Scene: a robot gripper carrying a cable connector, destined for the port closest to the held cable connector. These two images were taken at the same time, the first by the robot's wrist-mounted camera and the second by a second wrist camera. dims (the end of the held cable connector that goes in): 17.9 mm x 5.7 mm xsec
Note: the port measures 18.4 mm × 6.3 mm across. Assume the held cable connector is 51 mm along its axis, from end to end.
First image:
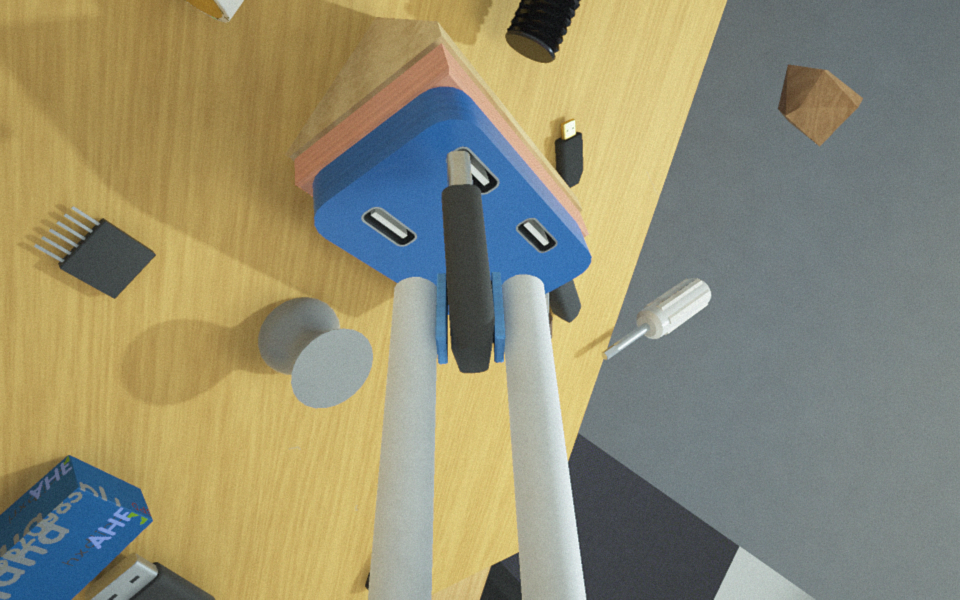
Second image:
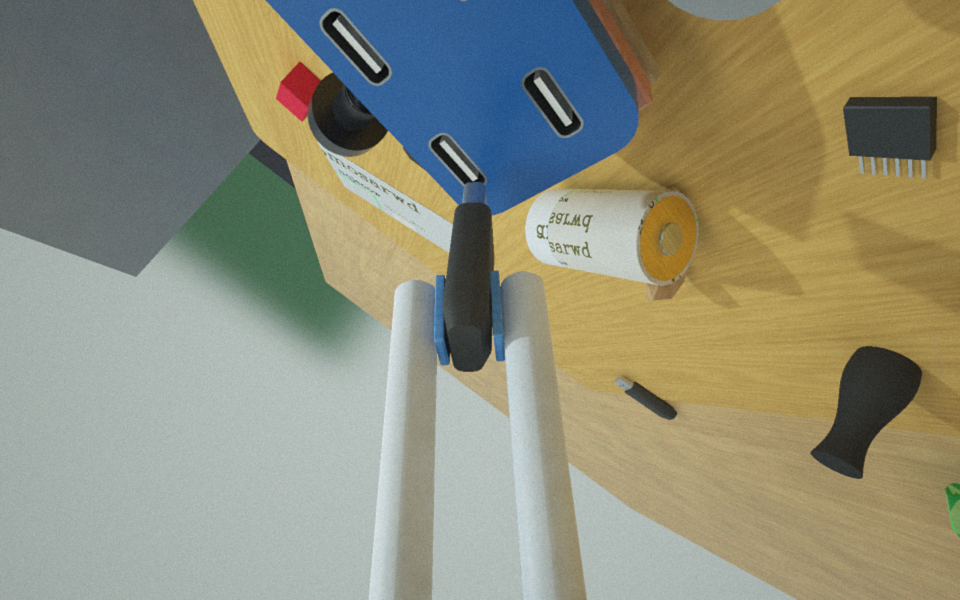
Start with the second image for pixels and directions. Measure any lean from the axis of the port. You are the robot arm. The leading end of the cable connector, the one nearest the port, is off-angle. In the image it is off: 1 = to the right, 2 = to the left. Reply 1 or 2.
2
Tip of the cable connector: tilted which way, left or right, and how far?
4.8° to the left
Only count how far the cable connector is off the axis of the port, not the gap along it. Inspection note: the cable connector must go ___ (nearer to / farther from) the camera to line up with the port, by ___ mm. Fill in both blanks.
Nearer to, 6 mm
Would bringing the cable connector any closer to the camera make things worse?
No
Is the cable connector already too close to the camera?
No
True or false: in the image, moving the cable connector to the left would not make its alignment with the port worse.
True
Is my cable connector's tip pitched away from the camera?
Yes.
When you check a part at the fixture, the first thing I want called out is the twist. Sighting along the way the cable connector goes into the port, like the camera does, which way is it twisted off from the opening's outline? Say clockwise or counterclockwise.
clockwise
